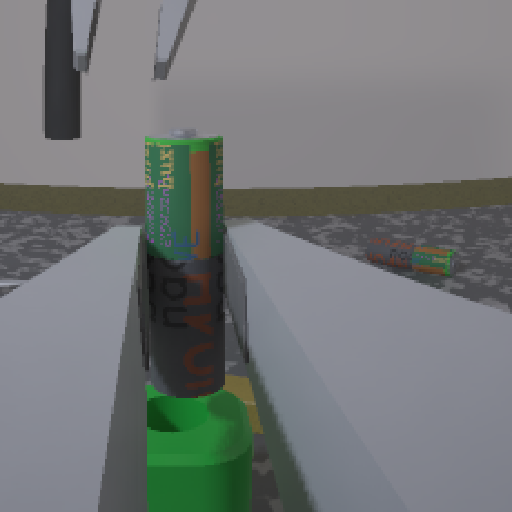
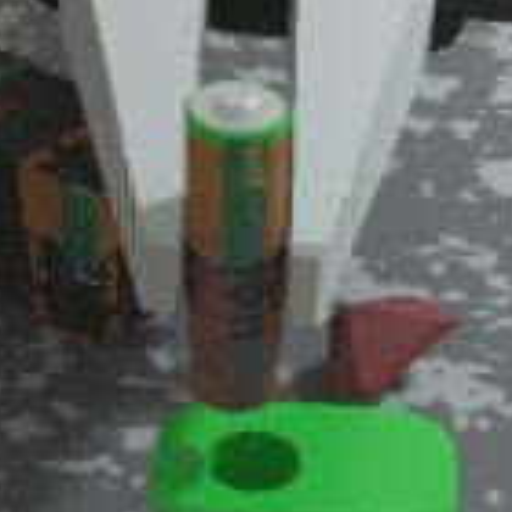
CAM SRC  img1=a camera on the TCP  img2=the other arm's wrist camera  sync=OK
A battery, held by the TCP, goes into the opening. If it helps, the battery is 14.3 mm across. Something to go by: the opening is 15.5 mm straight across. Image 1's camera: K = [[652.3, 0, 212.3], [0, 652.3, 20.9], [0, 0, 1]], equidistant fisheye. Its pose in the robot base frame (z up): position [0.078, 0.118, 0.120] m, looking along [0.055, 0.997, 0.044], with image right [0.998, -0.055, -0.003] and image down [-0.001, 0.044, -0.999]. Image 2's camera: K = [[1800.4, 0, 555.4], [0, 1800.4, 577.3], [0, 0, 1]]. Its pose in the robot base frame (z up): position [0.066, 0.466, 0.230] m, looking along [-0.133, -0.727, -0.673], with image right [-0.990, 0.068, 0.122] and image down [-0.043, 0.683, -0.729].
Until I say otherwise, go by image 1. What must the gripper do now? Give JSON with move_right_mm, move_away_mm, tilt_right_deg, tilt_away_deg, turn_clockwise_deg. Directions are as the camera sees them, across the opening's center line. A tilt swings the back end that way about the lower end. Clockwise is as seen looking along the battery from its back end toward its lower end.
{"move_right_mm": -3.4, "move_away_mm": 5.6, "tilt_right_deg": 0, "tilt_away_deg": -2, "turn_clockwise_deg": 0}
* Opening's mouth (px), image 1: (172, 413)
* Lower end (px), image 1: (188, 383)
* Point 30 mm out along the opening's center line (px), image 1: (168, 285)
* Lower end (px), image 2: (234, 385)
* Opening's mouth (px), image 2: (253, 460)
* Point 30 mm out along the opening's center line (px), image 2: (255, 305)
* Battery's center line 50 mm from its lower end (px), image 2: (236, 106)
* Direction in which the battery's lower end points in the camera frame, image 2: [-0.13, 0.70, 0.70]
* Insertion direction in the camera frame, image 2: [-0.12, 0.73, 0.67]
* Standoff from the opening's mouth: 10.6 mm
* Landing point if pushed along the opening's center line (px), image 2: (234, 437)
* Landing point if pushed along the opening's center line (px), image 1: (189, 426)
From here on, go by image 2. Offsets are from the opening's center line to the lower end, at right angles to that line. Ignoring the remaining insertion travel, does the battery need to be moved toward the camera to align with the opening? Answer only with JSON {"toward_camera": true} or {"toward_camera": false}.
{"toward_camera": true}
